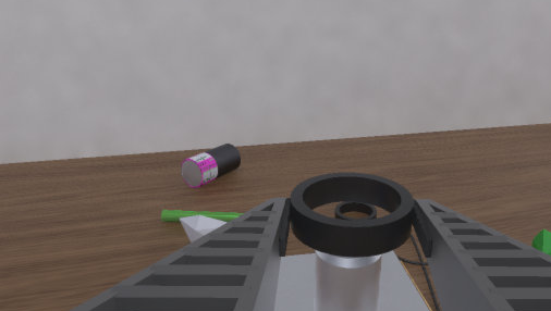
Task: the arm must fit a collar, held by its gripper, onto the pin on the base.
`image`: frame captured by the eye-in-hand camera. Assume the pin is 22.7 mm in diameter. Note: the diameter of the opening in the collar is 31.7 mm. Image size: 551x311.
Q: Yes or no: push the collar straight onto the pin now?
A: Yes. It's lined up and straight, so guide it straight on.
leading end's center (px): [350, 223]
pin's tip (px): [348, 242]
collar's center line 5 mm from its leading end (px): [351, 209]
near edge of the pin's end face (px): [348, 258]
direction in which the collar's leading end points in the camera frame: [-0.02, 0.96, 0.28]
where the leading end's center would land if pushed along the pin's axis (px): [349, 247]
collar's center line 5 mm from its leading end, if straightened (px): [351, 209]
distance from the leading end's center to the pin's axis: 3 mm
